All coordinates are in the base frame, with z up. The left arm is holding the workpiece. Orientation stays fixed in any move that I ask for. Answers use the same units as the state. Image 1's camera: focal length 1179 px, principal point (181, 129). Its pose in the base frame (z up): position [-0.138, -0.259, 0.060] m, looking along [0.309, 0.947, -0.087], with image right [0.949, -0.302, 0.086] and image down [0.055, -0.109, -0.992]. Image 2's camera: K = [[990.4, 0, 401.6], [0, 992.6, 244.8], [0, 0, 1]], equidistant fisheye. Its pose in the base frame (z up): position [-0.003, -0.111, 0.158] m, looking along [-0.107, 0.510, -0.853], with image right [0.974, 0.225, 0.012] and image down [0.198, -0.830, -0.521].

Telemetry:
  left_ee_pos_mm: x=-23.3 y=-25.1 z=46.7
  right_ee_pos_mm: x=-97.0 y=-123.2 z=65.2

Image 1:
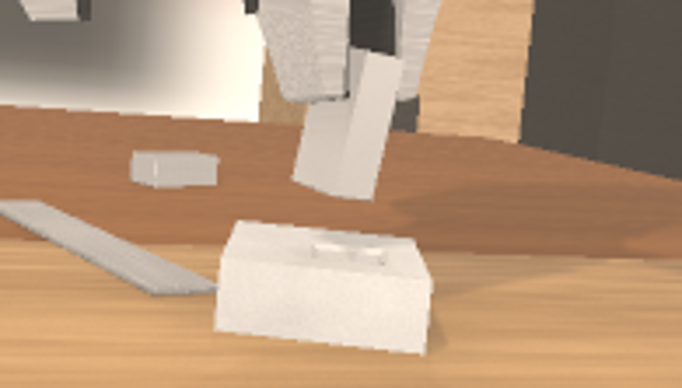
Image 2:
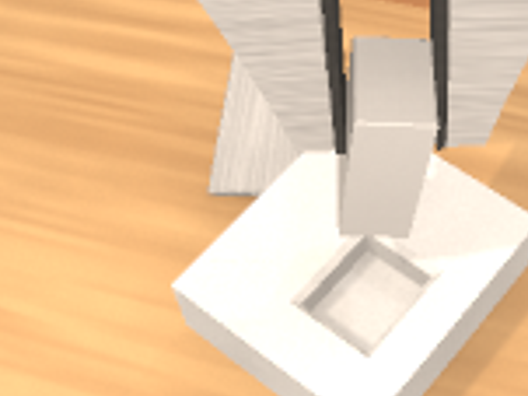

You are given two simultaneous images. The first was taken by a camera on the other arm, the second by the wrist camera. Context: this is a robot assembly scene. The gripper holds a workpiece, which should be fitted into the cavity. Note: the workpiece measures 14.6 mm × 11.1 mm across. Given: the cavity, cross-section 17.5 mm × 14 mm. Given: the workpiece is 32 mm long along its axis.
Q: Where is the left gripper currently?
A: x=-23.3 y=-25.1 z=46.7
